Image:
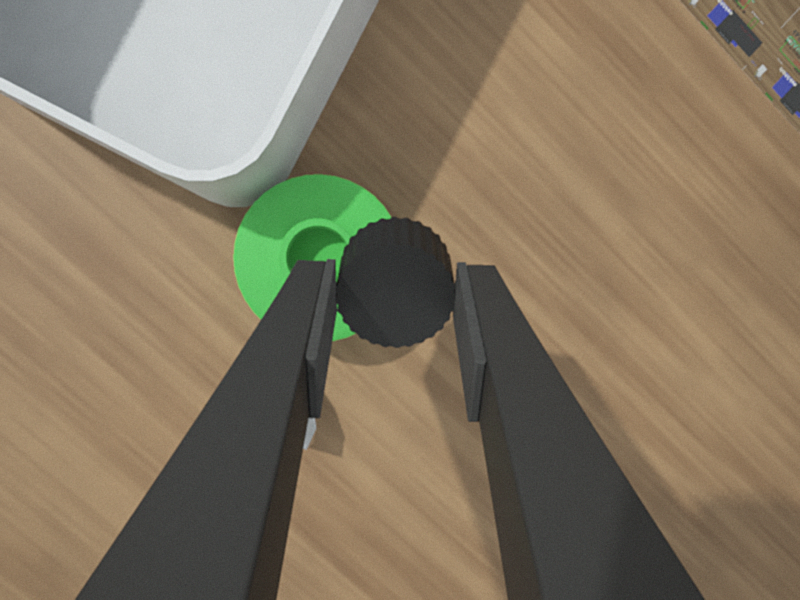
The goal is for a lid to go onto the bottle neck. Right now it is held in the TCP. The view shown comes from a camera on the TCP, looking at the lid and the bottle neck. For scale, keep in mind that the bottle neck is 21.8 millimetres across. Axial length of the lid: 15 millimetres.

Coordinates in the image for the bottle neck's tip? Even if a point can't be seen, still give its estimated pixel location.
(318, 257)
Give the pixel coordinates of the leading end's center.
(395, 268)
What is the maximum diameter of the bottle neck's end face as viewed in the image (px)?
76 px
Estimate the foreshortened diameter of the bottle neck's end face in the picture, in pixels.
74 px
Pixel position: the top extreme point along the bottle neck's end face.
(318, 219)
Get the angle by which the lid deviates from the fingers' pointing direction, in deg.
0°
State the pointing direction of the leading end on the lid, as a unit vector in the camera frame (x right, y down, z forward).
[0.00, -0.51, 0.86]
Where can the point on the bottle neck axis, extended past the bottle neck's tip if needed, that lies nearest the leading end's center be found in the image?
(317, 256)
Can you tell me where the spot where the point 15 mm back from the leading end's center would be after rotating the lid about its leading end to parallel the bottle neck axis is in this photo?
(402, 267)
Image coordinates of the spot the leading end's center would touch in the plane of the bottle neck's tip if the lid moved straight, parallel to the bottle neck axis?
(390, 268)
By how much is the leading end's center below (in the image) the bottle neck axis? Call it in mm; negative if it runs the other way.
+3
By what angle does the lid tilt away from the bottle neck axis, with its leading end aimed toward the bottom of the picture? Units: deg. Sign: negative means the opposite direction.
-28
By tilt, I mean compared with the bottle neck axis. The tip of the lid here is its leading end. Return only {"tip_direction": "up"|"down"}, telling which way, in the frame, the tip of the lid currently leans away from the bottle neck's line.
{"tip_direction": "up"}
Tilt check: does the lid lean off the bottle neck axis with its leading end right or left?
right
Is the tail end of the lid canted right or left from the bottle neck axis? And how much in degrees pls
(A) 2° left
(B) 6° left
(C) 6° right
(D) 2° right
B
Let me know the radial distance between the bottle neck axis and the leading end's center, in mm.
20 mm
